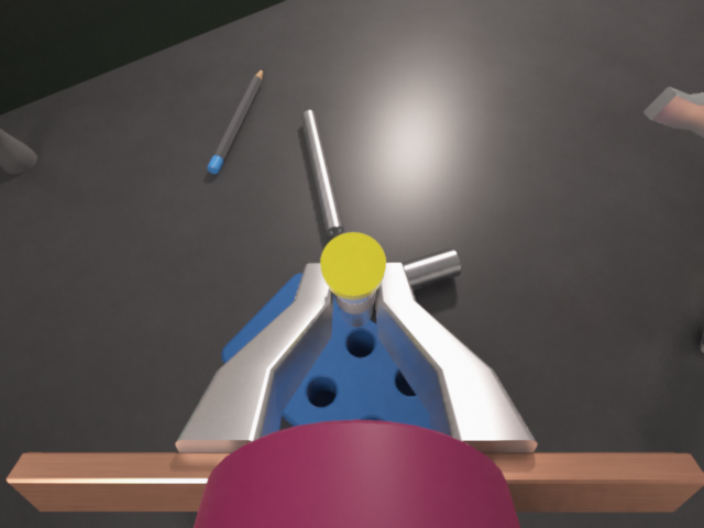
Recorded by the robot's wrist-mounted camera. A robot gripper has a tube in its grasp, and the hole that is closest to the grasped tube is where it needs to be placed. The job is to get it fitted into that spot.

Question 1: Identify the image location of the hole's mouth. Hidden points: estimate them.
(360, 343)

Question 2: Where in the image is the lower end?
(356, 311)

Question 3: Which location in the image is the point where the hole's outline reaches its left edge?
(346, 342)

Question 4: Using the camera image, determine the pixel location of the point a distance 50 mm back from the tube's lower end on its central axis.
(354, 286)

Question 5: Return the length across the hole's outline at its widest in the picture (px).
29 px

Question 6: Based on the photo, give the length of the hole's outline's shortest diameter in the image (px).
27 px

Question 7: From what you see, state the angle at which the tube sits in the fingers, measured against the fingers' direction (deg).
53°

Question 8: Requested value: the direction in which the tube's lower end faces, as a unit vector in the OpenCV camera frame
[0.02, 0.26, 0.97]

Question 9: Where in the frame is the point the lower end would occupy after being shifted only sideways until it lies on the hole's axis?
(362, 307)

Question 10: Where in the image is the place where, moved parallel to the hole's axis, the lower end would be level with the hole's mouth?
(355, 346)

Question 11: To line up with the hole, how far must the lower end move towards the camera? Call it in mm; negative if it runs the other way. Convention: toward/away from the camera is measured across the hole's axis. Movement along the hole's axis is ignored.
-2

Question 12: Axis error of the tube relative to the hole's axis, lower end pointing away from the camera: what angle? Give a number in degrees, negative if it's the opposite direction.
+14

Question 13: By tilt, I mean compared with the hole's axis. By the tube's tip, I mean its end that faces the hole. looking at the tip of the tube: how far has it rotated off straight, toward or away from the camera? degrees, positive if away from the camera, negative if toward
+14°

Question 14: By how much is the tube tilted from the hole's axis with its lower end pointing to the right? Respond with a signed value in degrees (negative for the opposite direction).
0
